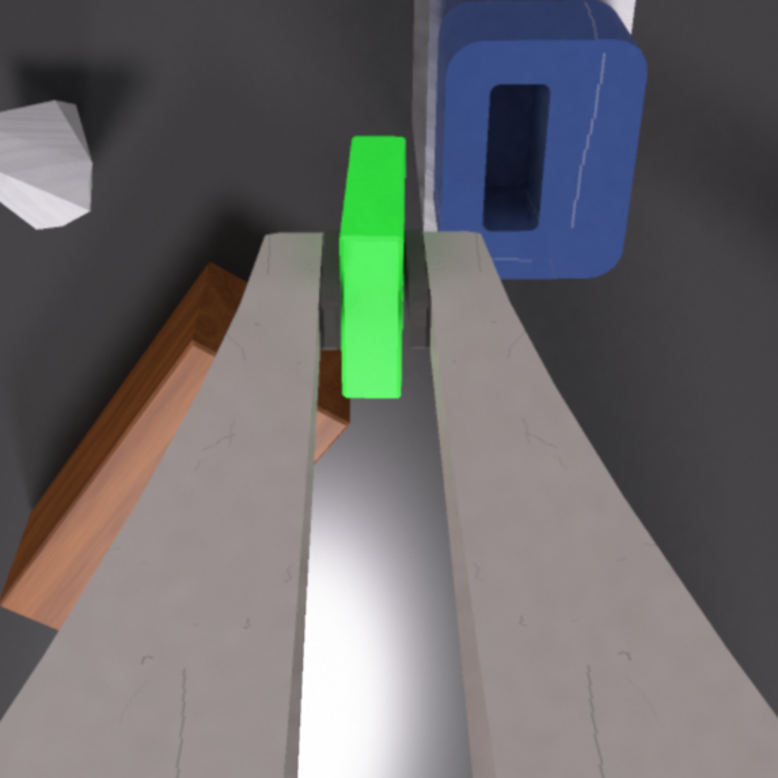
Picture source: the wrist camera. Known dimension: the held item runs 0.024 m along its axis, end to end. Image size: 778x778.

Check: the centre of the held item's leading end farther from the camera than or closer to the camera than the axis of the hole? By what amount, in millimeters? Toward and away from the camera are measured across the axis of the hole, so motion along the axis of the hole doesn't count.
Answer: closer, 3.8 mm

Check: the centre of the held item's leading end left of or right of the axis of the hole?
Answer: left

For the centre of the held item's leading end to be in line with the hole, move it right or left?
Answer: right

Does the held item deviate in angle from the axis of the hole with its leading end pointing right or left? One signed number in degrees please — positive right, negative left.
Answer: 3
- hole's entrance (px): (515, 160)
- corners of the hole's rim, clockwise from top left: (490, 84), (551, 83), (538, 231), (481, 231)
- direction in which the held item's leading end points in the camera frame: [0.04, -0.53, 0.85]
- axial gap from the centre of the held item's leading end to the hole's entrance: 14.8 mm
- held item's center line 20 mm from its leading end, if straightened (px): (382, 302)
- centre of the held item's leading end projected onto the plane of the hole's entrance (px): (376, 157)
